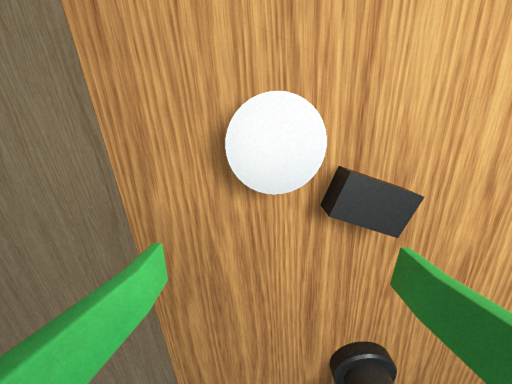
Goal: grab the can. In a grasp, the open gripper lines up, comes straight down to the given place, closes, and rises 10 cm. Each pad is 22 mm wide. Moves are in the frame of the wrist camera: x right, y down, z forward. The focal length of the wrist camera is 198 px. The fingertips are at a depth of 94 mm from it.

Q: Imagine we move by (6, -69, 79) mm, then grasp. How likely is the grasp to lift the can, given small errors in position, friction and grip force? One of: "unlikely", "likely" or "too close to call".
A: likely

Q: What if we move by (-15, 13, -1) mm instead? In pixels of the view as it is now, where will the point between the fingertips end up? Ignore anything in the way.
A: (246, 293)

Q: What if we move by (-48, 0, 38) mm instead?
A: (200, 243)

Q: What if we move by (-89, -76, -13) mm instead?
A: (66, 92)

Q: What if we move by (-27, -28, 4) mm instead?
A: (222, 204)

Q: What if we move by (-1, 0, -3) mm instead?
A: (278, 267)

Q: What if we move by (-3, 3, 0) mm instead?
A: (271, 270)

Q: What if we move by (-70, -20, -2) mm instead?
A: (128, 223)

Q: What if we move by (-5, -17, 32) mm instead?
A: (264, 219)
